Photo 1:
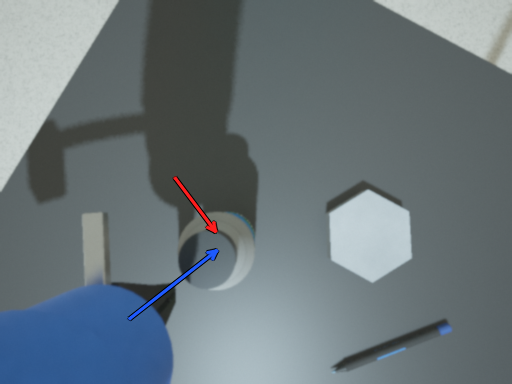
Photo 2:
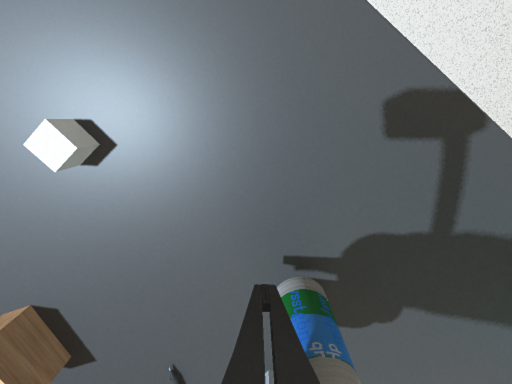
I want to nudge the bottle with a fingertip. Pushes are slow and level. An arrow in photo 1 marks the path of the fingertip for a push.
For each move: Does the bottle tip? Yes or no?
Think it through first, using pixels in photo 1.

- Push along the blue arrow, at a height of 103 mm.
Center of mass: [221, 245]
Path: [129, 318] to [216, 250]
The push is 103 mm up, and the edge of the base is 23 mm past the center of mass.
Tipping takes table friction over about 0.2, and most tables have more.
Answer: Yes
